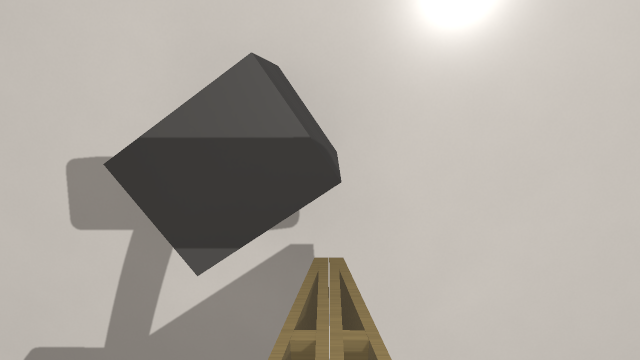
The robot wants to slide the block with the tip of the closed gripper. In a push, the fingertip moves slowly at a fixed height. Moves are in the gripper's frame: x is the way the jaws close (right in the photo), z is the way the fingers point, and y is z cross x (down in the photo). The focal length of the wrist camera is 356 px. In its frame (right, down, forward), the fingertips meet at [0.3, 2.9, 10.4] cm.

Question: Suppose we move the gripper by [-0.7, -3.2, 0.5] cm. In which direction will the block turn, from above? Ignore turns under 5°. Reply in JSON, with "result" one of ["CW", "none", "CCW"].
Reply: {"result": "CCW"}

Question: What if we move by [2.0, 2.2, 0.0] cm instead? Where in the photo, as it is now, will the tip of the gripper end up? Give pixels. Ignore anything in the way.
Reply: [394, 336]
